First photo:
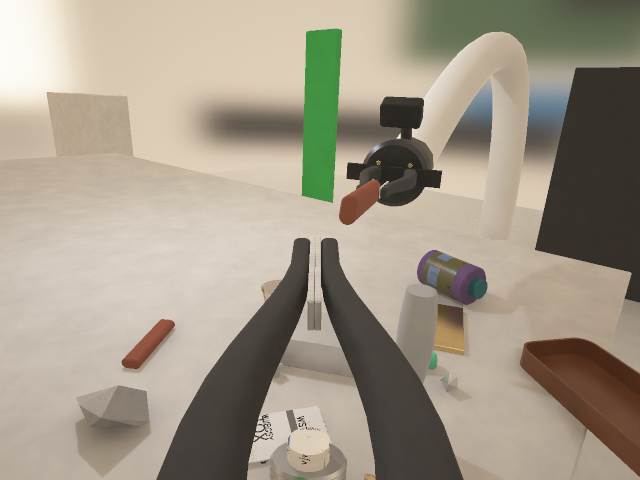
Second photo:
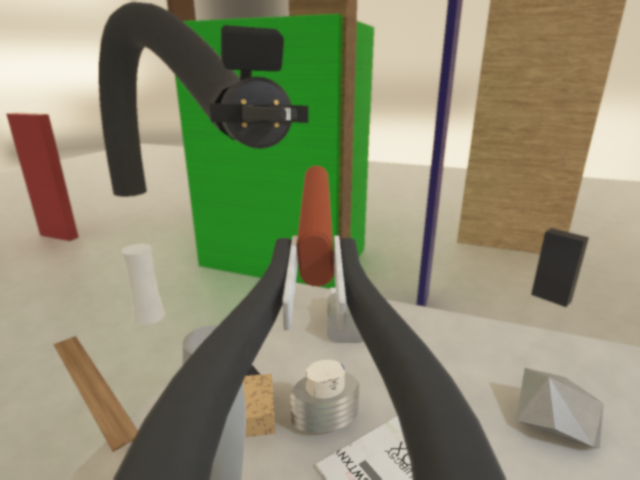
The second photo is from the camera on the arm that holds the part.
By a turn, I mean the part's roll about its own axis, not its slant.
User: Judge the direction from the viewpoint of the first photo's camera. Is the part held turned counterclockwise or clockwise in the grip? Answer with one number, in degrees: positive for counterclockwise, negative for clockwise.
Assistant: -4.9
